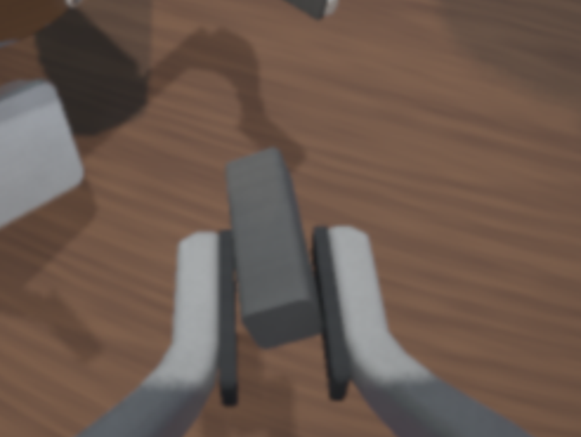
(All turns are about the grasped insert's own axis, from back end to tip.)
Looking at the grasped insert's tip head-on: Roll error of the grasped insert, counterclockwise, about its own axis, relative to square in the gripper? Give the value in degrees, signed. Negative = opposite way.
-19
